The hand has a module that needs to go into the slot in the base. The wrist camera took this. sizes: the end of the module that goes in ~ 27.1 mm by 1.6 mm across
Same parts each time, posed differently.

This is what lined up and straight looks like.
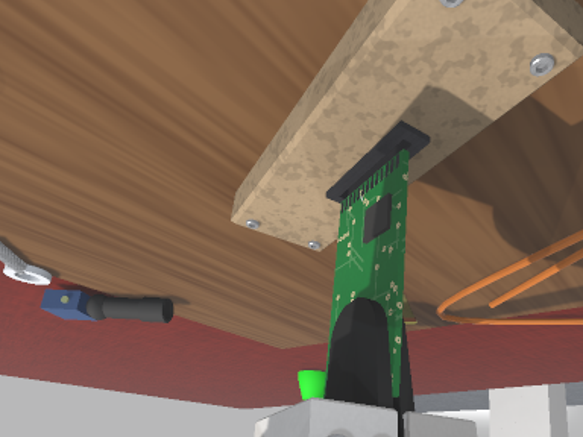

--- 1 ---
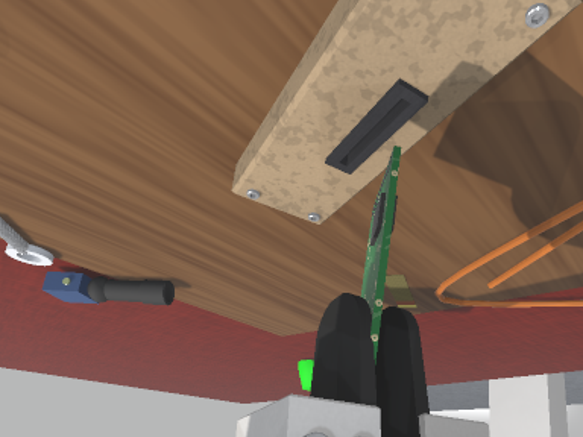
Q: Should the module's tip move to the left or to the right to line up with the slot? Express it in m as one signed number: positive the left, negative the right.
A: +0.0042
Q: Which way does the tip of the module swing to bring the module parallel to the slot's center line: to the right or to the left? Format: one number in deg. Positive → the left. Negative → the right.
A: +3
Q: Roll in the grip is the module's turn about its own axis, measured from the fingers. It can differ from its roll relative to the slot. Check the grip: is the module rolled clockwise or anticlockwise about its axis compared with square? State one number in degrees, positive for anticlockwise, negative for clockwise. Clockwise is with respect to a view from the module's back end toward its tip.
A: +24
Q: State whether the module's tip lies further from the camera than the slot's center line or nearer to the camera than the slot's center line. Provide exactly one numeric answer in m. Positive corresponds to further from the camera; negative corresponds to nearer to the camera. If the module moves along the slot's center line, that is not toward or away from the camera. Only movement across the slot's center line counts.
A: +0.0019
